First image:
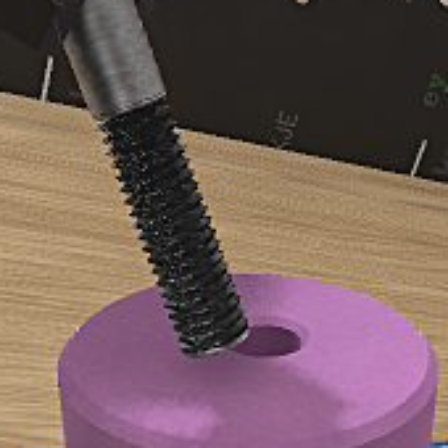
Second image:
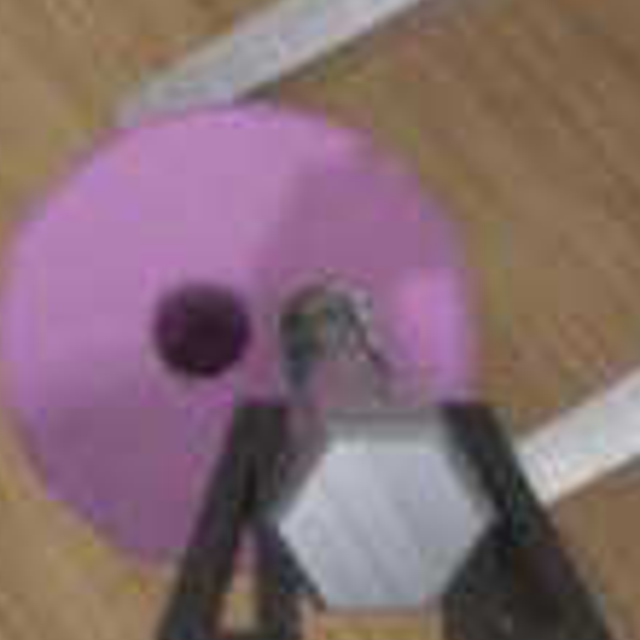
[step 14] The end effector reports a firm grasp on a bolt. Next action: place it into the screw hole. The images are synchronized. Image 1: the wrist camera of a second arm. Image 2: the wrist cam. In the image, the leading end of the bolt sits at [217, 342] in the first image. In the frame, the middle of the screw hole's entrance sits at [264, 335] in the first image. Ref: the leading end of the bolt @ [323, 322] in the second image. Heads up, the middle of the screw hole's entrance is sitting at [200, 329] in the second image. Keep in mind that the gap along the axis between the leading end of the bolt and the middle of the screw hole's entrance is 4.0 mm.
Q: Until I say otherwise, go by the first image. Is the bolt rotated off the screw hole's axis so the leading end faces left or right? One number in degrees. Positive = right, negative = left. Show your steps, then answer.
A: Leading end at [217, 342]
30 mm back along its center line: [115, 66]
If it were straight, that would be at [213, 55]
The difference has a component of 102.1 px left
At about 10.55 px/mm, that's 102.1 / 10.55 = 9.7 mm
Its rear end leans asin(9.7 / 30) = 19° that way, so its leading end points right
Answer: 19

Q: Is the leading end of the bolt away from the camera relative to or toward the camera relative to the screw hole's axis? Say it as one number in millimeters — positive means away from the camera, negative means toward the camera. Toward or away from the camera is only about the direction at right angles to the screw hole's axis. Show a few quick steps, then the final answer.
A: Leading end at [217, 342], screw hole at [264, 335]
Gap along the axis ≈ 4.0 mm
Pushed straight in, it lands at [218, 375]
Its miss has a component of 39.2 px toward the camera
Scale that way ≈ 4.16 px/mm
Offset = 39.2 / 4.16 = 9.4 mm
Answer: -9.4

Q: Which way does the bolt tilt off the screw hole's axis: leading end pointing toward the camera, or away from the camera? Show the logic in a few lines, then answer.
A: If it were straight, the bolt would be seen about 63° from end-on
It's seen about 73° from end-on
Its rear end leans 73 - 63 = 10° away from the camera, so its leading end points toward the camera
Answer: Toward

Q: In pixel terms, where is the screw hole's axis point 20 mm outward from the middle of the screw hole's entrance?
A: [266, 171]

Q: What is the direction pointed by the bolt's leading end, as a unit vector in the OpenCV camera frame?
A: [0.32, 0.89, 0.33]

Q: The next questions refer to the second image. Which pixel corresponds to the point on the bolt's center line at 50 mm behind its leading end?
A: [381, 521]

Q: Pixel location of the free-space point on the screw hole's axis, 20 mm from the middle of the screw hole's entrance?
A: [193, 302]

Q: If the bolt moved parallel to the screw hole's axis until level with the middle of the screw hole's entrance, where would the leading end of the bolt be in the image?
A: [321, 327]
